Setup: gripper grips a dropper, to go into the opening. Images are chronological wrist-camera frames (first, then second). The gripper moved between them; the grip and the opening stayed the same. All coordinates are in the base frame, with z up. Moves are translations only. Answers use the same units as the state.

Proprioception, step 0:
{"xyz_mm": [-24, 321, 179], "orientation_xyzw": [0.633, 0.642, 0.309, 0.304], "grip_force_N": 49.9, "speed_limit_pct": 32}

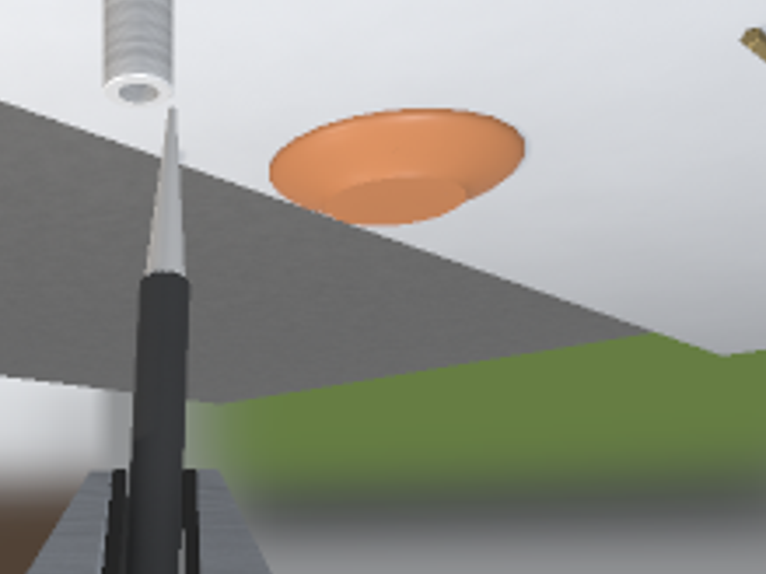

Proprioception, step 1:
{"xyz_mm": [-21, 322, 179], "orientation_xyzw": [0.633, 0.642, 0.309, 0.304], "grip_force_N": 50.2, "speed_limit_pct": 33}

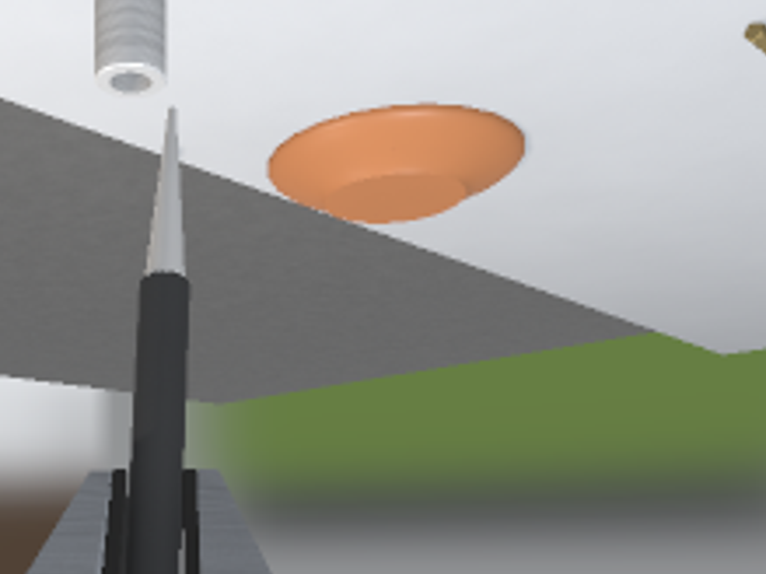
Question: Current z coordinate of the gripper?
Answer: 179 mm
